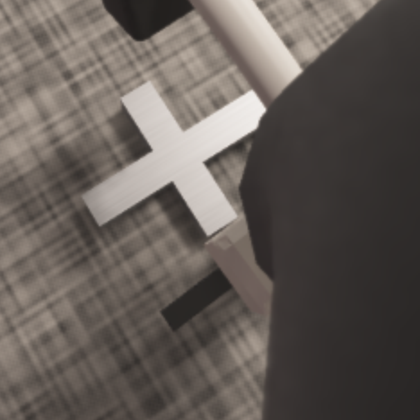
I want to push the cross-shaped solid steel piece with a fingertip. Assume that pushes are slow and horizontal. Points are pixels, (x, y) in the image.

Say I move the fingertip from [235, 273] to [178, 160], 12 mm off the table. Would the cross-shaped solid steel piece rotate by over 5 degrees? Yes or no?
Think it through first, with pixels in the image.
In the image, it goes mostly up.
The center of mass is at [176, 159].
The push's line passes through the center of mass.
Pushing up, through the center of mass, slides it with almost no turn.
Answer: No
